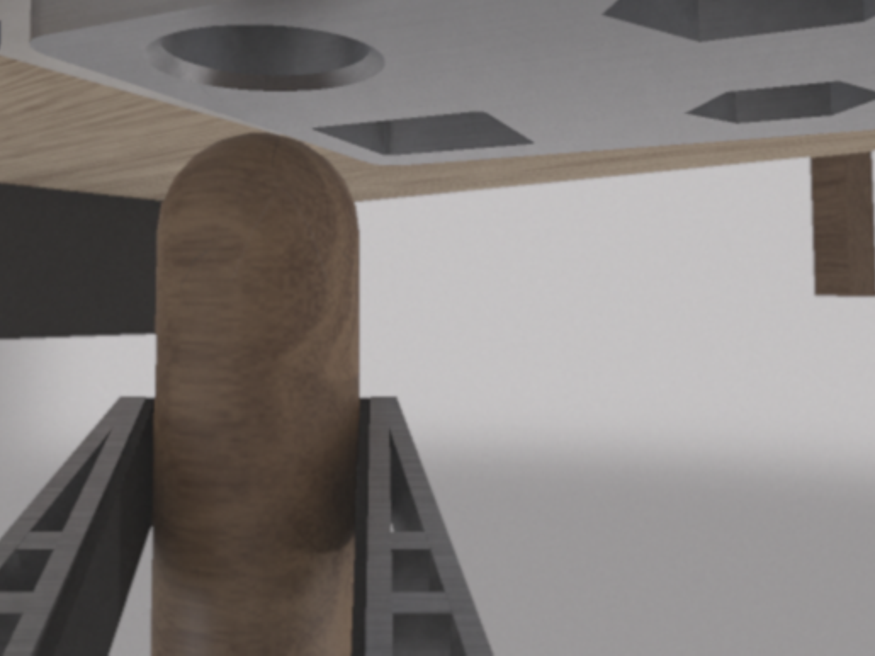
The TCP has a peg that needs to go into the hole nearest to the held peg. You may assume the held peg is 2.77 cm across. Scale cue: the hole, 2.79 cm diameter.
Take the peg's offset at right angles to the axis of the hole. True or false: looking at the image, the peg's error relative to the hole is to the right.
False

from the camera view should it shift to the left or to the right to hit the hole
to the right

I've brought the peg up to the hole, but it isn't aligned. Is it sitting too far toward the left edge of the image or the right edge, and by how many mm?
The left edge, 0.6 mm

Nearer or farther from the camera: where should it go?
nearer

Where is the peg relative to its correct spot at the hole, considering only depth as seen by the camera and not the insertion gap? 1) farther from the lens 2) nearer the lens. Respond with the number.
1

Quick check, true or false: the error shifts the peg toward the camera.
False
